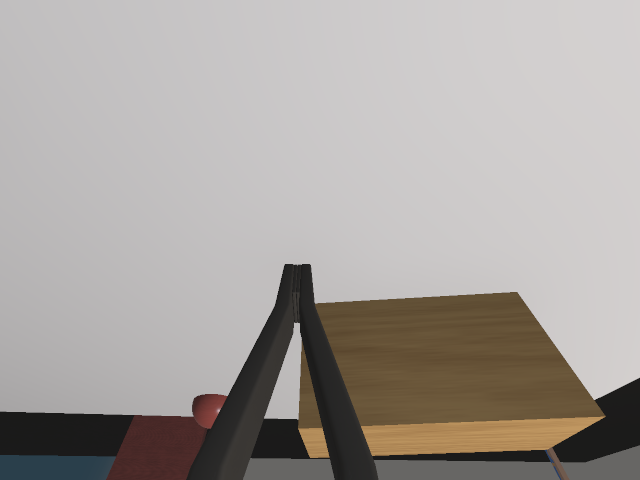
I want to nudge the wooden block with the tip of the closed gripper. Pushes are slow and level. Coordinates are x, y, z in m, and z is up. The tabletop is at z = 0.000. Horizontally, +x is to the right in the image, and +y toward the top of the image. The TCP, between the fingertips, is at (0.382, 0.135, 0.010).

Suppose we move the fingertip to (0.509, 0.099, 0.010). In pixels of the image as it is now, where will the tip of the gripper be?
(512, 317)

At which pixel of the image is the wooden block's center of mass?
(417, 372)

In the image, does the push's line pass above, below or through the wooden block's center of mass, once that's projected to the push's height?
Above it

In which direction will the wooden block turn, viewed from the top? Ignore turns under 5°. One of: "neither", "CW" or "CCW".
CW

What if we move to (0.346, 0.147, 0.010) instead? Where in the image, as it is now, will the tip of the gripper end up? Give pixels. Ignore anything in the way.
(223, 264)

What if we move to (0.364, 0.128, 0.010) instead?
(265, 289)

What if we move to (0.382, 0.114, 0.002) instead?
(300, 292)

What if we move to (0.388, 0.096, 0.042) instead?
(311, 377)

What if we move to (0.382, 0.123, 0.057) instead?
(294, 386)
